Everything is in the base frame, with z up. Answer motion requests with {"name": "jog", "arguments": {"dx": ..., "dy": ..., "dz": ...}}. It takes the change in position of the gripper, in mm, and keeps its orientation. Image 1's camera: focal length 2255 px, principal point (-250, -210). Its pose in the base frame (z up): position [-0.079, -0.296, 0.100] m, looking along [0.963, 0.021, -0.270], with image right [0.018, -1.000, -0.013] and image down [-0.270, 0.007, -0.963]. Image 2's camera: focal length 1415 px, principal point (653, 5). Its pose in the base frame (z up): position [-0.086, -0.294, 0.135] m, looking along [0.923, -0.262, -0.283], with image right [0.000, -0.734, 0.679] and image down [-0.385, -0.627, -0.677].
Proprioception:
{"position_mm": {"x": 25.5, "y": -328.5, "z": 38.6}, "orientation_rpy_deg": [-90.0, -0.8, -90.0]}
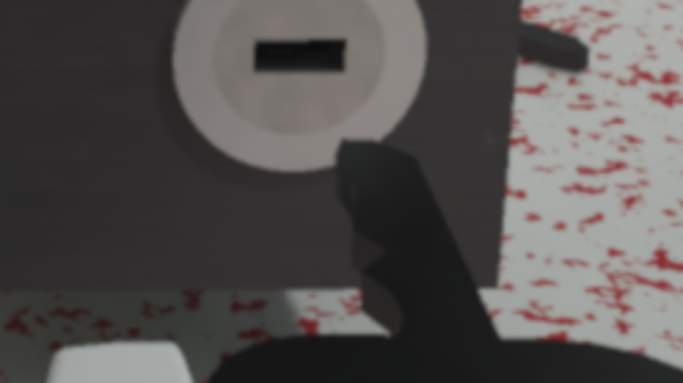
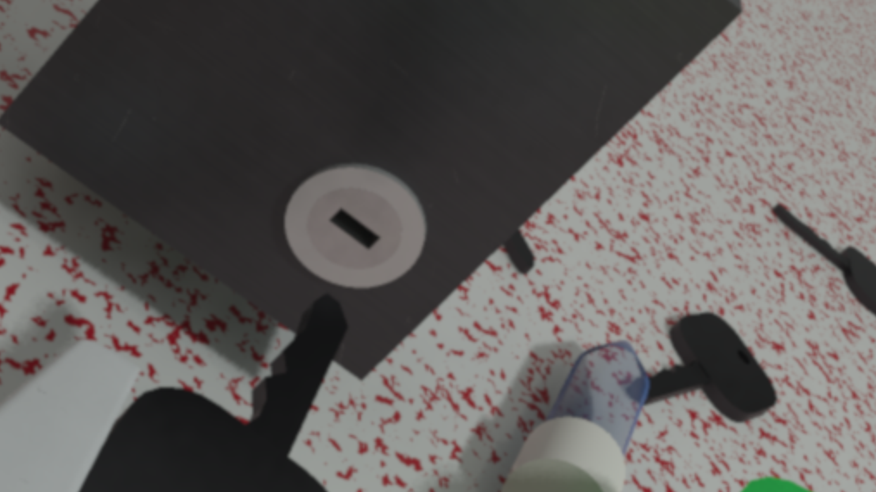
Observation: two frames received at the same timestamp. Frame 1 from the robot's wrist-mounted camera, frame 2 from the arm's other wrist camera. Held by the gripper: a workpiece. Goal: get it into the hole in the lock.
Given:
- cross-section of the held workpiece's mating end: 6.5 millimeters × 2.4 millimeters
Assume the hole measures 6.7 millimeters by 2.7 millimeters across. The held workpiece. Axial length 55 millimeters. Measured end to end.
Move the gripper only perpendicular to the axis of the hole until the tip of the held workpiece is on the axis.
{"name": "jog", "arguments": {"dx": 0.0, "dy": 0.0, "dz": 0.0}}
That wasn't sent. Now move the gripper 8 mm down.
{"name": "jog", "arguments": {"dx": 0.0, "dy": 0.0, "dz": -8.0}}
